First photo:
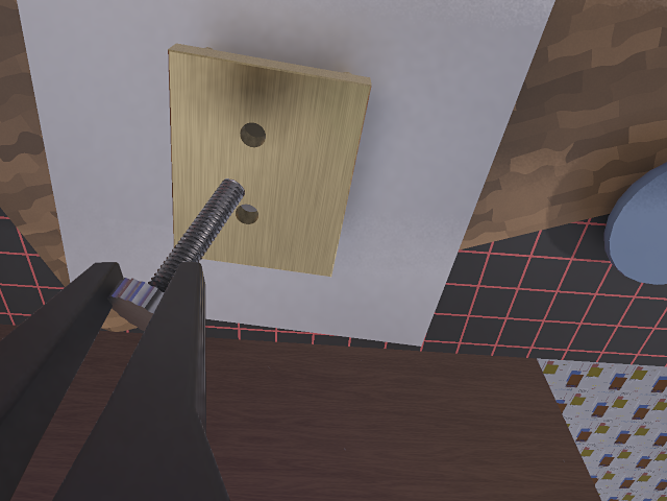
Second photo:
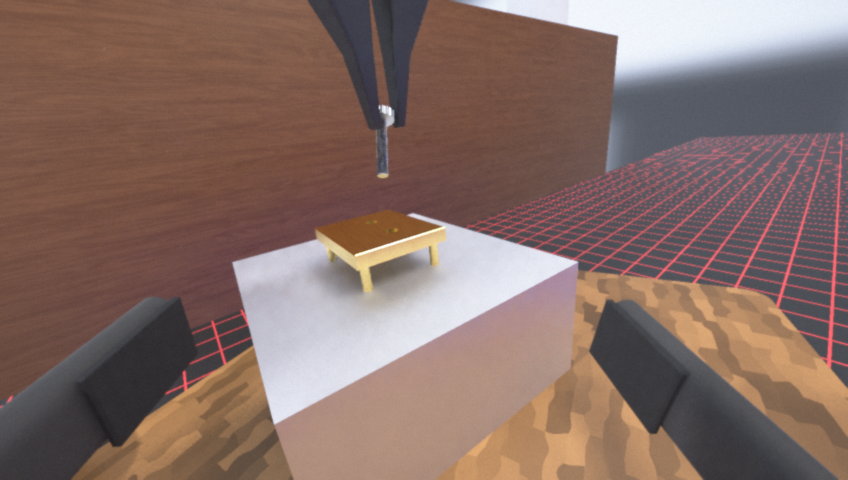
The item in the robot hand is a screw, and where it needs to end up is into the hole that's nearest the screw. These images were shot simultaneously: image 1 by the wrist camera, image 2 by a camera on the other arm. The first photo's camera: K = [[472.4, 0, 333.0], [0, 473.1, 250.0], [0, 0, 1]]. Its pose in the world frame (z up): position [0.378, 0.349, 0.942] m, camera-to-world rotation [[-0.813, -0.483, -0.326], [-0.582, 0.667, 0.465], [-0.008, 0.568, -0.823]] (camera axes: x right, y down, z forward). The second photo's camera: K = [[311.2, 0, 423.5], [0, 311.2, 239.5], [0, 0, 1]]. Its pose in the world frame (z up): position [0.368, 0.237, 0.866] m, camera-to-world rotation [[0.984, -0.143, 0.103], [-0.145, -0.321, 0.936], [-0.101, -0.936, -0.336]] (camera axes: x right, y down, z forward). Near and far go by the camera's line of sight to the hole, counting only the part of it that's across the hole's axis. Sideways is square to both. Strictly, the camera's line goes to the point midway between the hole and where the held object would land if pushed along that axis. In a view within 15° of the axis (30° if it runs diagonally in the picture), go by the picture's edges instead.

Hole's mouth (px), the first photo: (252, 135)
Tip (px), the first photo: (234, 187)
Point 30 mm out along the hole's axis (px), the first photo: (233, 184)
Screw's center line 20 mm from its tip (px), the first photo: (186, 254)
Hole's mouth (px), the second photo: (391, 230)
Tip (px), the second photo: (382, 175)
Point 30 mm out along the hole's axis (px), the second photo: (383, 175)
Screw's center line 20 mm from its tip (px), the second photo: (381, 140)
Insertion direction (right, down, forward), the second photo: [0.10, 0.94, 0.34]
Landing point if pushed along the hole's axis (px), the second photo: (390, 230)
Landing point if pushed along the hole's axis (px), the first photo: (253, 138)
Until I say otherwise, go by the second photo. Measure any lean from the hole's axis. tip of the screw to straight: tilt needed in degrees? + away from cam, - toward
+28°
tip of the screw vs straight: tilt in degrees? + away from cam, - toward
-28°
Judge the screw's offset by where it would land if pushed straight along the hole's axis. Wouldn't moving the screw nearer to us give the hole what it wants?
Yes
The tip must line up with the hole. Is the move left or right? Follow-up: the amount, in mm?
0.6 mm right
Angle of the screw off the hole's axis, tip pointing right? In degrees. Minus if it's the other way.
-6
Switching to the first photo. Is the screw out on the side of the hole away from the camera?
Yes
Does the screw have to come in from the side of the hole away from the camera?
Yes
